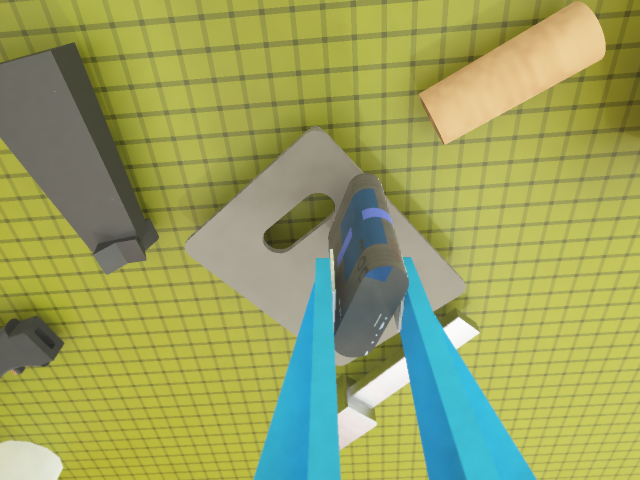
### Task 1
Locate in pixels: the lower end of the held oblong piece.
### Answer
(354, 213)

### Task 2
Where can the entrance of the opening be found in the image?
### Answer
(298, 224)

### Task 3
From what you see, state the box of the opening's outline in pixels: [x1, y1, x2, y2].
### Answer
[262, 192, 335, 253]

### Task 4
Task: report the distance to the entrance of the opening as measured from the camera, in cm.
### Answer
15.5 cm

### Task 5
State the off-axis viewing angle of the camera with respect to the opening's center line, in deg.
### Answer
31

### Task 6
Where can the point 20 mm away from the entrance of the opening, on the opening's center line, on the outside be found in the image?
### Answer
(295, 257)

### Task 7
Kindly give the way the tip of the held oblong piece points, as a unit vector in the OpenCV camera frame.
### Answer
[-0.01, -0.55, 0.84]

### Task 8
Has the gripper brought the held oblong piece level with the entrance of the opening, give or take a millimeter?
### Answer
No

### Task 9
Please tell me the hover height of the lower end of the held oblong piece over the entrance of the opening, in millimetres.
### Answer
5.9

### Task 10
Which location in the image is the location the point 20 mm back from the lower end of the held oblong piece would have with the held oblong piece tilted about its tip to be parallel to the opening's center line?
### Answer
(359, 247)

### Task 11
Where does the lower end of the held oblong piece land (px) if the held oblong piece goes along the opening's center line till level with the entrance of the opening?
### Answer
(352, 205)

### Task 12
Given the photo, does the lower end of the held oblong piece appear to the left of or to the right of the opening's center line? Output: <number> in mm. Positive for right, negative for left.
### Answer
19.5

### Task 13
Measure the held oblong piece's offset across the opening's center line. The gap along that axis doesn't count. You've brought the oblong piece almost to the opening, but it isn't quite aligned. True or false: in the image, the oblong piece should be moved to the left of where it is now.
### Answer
True

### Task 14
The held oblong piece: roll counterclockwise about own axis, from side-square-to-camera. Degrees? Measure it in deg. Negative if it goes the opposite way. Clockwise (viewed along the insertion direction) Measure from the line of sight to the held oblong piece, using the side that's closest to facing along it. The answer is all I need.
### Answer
-28

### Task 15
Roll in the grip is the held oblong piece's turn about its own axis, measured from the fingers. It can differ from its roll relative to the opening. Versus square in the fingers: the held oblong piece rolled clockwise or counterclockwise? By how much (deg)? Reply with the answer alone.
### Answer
19° clockwise

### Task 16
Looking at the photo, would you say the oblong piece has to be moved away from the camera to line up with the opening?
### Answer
Yes

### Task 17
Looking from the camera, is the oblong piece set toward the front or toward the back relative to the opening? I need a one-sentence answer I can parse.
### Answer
It is set toward the front.

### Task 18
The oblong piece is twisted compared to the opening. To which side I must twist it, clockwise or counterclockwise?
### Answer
Clockwise
